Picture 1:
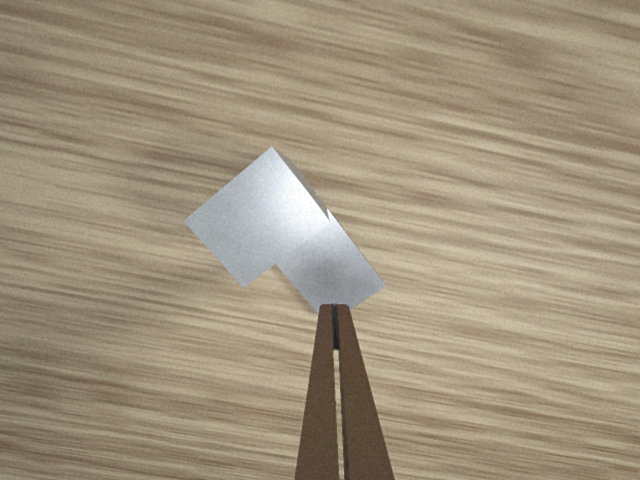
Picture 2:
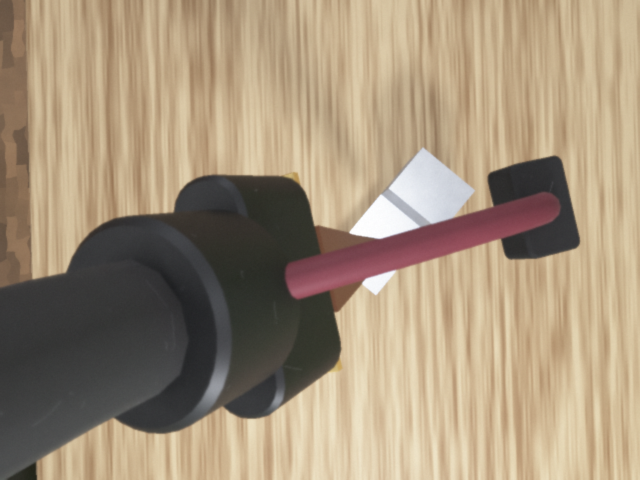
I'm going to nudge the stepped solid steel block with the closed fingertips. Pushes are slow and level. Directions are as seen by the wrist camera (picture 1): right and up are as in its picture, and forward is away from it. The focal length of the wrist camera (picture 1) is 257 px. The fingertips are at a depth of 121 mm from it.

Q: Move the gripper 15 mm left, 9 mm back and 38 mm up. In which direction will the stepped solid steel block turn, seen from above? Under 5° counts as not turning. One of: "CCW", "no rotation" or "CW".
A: CCW

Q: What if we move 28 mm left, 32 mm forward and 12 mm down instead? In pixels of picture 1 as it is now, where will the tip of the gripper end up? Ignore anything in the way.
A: (284, 314)

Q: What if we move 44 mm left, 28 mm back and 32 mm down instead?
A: (215, 416)
